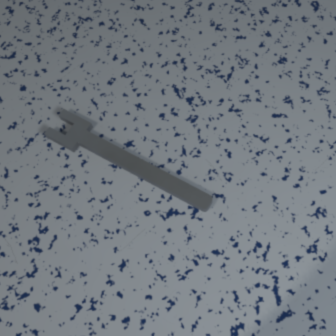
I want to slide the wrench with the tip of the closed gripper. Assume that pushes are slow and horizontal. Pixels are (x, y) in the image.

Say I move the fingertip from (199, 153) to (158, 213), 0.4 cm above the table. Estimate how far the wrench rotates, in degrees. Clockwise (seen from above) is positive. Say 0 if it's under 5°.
25
